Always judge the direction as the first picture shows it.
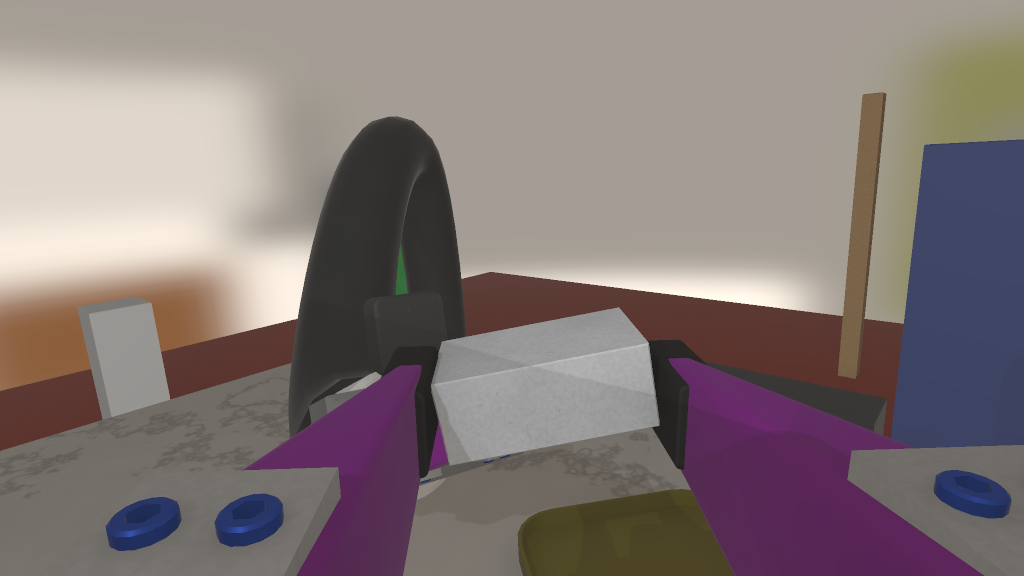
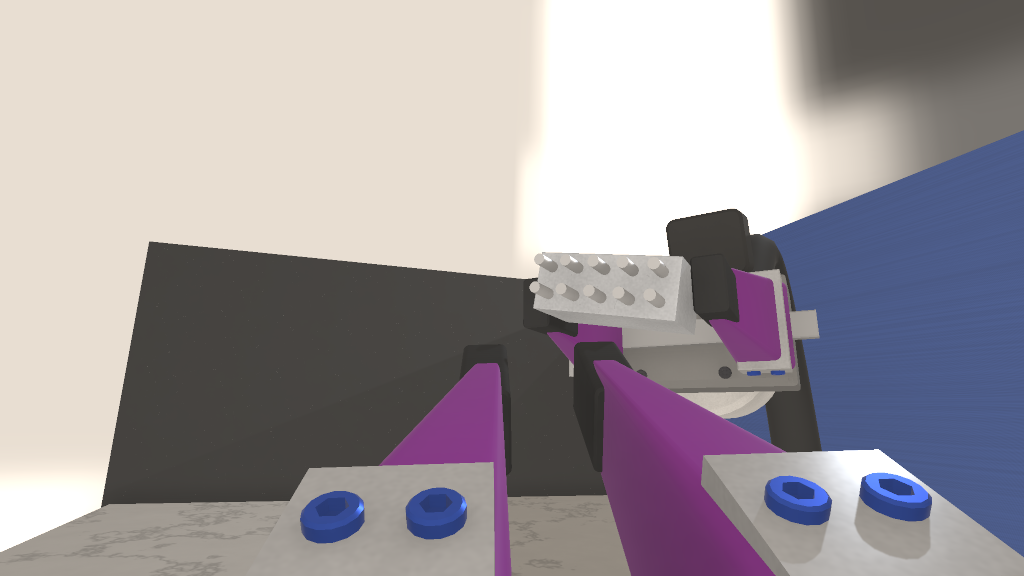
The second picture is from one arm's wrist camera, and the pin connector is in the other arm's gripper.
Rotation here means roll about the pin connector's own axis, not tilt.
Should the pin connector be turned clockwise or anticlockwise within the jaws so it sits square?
Clockwise
